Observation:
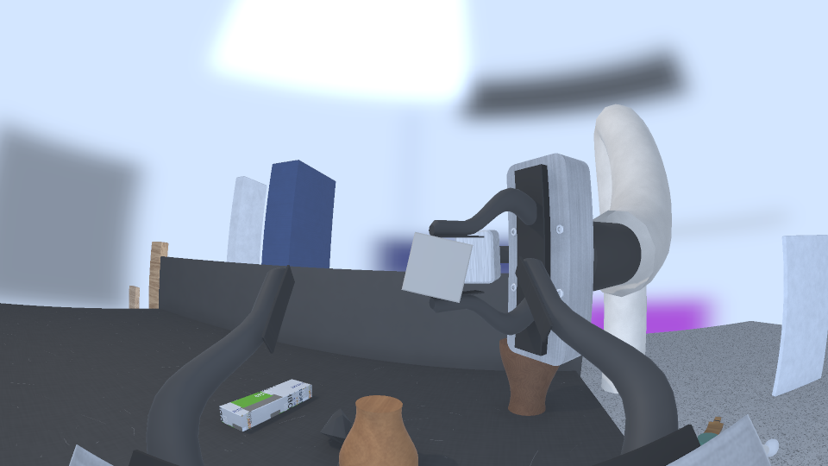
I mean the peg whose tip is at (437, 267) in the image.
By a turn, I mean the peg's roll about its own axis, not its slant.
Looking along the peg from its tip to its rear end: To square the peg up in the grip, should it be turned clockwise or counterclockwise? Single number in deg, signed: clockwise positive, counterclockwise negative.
-13
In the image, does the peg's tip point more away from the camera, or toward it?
Toward
